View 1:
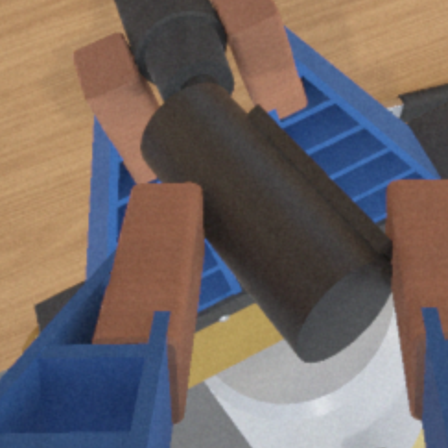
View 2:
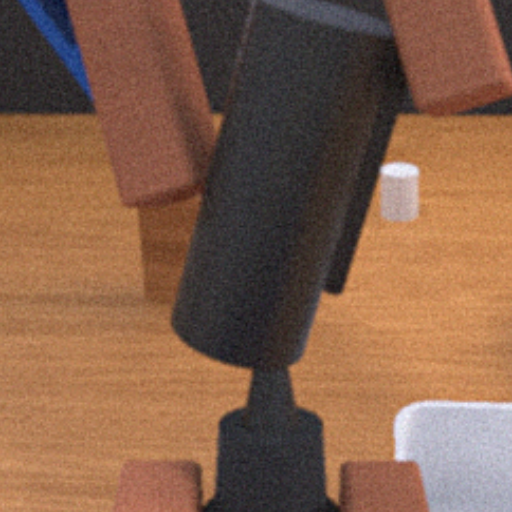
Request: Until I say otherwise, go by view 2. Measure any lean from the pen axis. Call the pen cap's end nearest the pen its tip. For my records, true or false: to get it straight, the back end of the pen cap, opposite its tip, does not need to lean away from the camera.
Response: False
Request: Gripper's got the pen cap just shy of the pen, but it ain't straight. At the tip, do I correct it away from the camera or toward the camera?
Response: Toward
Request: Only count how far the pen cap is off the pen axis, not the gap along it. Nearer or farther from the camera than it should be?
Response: farther
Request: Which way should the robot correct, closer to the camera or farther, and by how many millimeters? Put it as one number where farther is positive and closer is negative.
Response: -3.6 mm
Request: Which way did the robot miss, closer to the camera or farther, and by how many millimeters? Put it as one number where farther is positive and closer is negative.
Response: +3.6 mm
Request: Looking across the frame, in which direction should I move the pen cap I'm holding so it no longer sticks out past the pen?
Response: To the right.
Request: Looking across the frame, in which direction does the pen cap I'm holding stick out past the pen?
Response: To the left.
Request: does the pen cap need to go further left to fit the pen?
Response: no
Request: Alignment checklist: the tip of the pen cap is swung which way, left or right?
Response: left
